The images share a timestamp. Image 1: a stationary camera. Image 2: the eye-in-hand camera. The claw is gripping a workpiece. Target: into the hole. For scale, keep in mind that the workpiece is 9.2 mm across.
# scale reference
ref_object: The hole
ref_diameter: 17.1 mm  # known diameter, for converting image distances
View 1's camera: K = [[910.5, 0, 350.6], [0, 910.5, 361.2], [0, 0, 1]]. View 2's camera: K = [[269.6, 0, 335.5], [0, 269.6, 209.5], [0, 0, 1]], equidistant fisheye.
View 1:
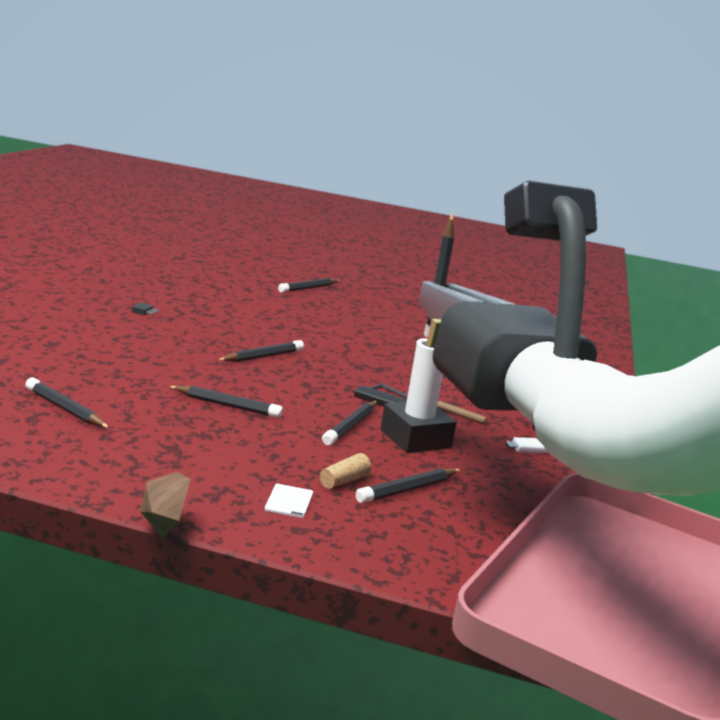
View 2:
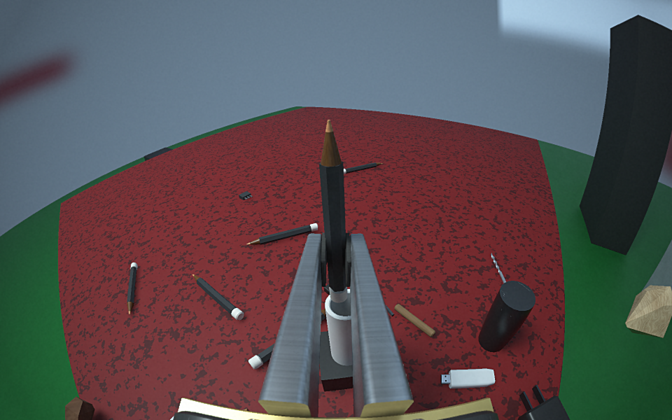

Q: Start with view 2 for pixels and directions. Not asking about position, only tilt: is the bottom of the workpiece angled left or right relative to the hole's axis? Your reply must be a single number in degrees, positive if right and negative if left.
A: 0
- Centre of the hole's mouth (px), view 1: [432, 344]
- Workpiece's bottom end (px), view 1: [430, 336]
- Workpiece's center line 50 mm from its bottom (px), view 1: [442, 269]
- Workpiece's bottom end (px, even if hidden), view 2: [338, 297]
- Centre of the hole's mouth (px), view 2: [345, 303]
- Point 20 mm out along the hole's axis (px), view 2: [344, 277]
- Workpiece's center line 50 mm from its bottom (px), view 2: [334, 217]
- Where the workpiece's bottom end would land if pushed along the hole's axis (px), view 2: [339, 304]
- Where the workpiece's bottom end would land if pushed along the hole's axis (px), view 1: [428, 344]
